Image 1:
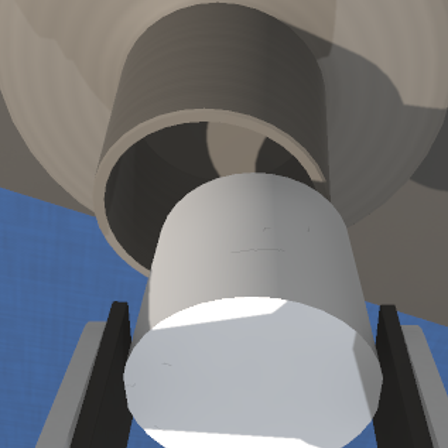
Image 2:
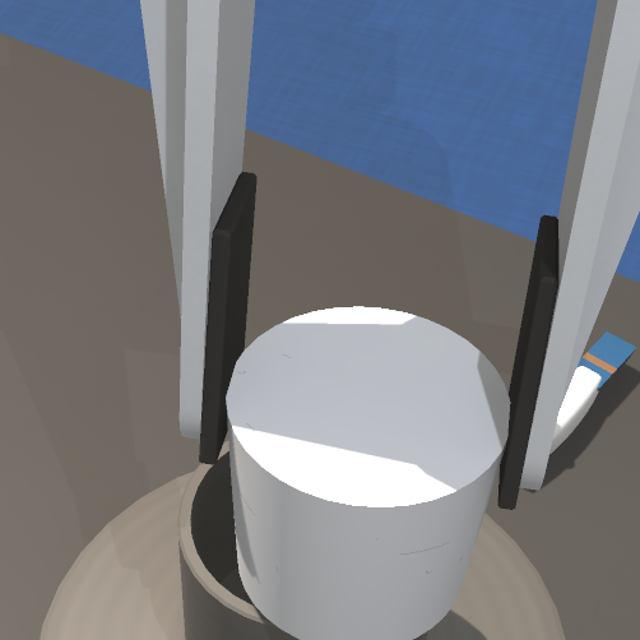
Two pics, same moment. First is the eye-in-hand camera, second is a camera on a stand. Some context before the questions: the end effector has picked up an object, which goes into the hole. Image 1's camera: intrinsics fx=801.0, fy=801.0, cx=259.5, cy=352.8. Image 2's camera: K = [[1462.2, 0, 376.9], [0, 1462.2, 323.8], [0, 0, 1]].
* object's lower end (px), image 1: (254, 254)
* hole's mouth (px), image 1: (212, 214)
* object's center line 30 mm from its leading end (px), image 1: (253, 389)
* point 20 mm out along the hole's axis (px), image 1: (203, 304)
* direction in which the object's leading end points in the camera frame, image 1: [0.00, -0.72, 0.70]
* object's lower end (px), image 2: (351, 557)
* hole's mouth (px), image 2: (310, 516)
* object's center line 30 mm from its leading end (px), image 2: (369, 403)
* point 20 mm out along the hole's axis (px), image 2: (313, 424)
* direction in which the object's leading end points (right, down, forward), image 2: [-0.09, 0.75, 0.65]
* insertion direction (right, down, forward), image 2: [-0.05, 0.71, 0.71]
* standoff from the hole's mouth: 1.4 mm
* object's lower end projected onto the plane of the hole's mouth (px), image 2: (350, 563)
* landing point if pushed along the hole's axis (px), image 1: (254, 249)

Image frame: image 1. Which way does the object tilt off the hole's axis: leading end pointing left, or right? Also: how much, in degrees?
left, 1°

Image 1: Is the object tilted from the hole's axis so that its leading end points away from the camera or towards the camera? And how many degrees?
away, 4°

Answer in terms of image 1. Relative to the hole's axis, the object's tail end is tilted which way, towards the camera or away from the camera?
towards

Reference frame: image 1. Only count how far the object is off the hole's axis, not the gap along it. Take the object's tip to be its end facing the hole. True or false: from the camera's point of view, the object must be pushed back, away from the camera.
False

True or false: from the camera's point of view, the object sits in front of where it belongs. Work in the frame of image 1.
False

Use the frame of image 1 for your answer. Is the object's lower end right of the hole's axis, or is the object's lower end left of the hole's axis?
right

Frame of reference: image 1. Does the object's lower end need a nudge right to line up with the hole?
no

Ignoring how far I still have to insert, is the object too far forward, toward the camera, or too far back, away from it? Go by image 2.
It's too far forward.

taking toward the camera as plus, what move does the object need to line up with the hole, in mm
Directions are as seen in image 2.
-7.9 mm

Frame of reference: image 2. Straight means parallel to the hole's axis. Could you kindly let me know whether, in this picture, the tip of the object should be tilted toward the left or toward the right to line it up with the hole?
The tip should be tilted toward the right.

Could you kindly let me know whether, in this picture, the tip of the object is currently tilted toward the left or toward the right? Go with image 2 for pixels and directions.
The tip is tilted toward the left.
